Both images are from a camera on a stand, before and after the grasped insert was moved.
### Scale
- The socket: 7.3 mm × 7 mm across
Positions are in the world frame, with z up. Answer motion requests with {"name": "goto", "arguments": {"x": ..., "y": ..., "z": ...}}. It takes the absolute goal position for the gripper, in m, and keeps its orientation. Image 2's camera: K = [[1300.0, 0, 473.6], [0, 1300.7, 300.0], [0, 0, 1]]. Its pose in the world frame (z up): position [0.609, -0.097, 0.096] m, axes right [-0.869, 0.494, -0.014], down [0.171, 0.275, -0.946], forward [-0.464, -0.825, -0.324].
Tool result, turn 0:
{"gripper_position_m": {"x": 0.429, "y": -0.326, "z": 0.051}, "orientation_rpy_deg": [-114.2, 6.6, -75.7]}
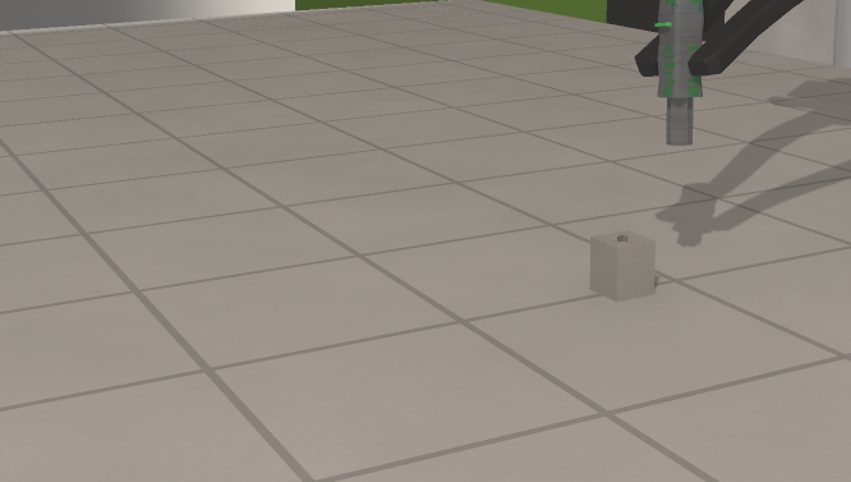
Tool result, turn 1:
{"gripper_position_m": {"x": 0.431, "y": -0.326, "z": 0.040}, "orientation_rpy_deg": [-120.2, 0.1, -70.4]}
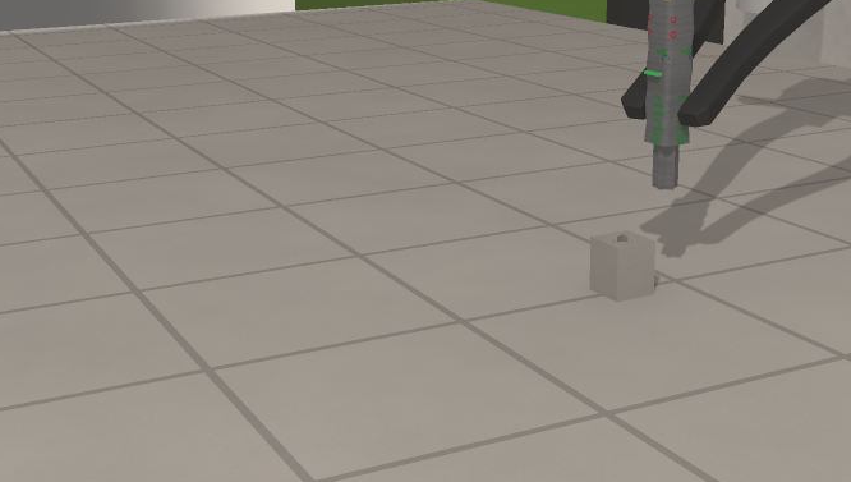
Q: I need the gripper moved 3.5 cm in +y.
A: {"name": "goto", "arguments": {"x": 0.431, "y": -0.291, "z": 0.040}}

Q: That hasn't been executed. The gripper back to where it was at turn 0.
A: {"name": "goto", "arguments": {"x": 0.429, "y": -0.326, "z": 0.051}}
